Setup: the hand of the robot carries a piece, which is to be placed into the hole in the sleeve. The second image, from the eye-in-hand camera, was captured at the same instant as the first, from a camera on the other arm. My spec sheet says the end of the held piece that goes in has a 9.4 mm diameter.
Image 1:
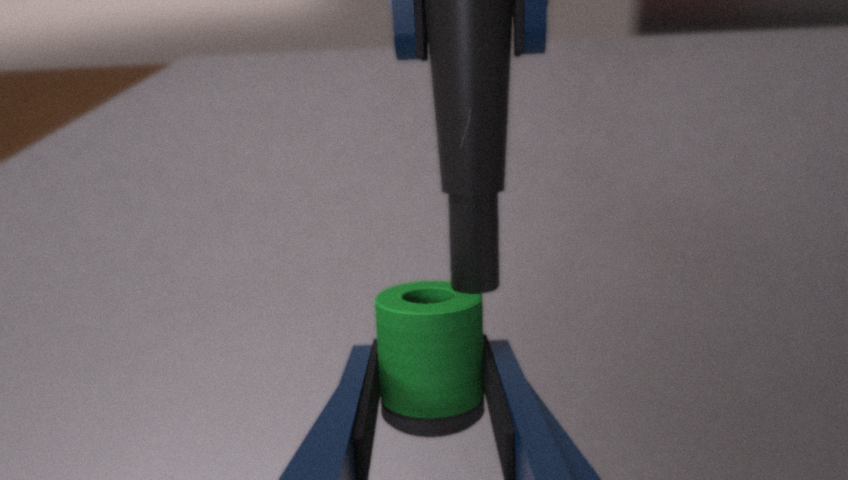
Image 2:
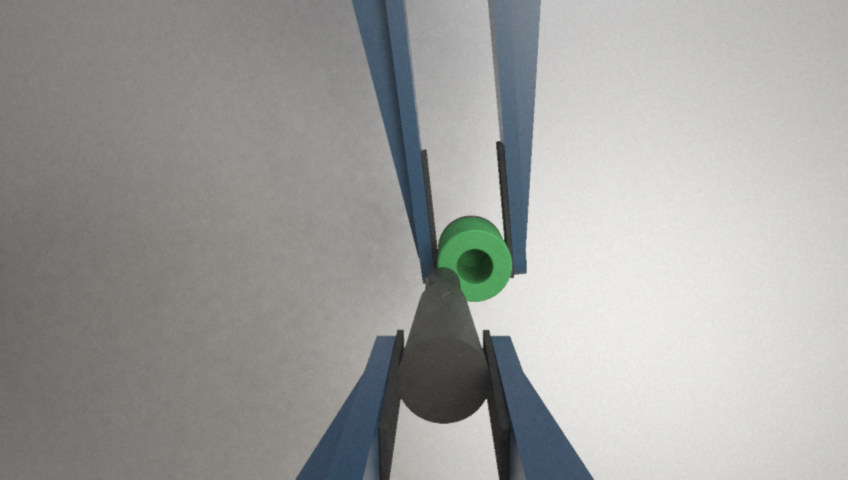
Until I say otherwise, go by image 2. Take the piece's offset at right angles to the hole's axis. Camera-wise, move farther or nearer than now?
Nearer

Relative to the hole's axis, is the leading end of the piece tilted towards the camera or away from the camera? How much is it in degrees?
0°

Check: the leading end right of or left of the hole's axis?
left

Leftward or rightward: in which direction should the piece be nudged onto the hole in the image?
Rightward

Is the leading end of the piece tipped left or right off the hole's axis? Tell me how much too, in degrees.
0°
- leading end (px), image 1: [475, 286]
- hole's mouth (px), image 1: [428, 295]
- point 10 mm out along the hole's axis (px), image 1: [426, 243]
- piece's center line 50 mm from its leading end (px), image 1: [469, 13]
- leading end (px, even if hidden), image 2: [442, 283]
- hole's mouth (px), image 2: [474, 266]
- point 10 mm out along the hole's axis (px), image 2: [476, 277]
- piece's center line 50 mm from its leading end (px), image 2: [443, 356]
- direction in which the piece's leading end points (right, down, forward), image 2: [0.03, -0.21, 0.98]
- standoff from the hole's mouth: 0.2 mm
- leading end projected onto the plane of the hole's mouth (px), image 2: [442, 283]
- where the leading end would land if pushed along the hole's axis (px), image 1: [475, 287]
